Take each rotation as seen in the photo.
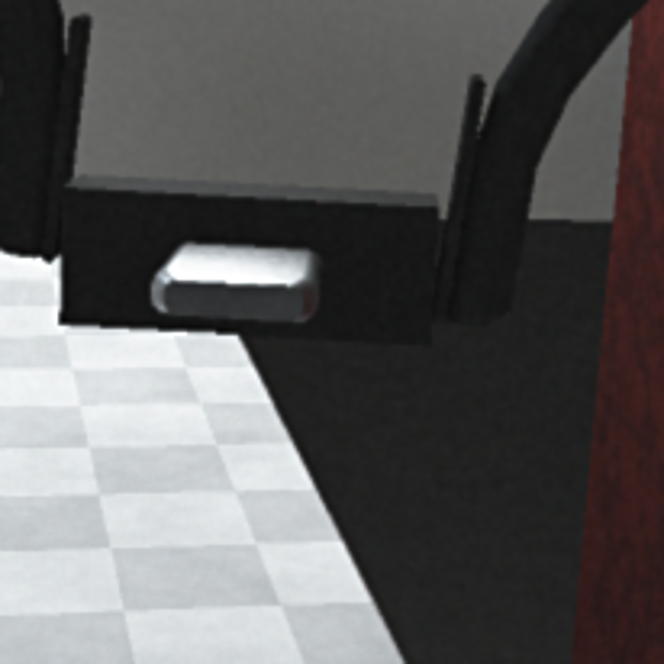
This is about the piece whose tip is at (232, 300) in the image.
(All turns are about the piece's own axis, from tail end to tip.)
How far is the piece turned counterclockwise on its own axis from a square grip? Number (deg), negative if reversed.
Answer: 5.7
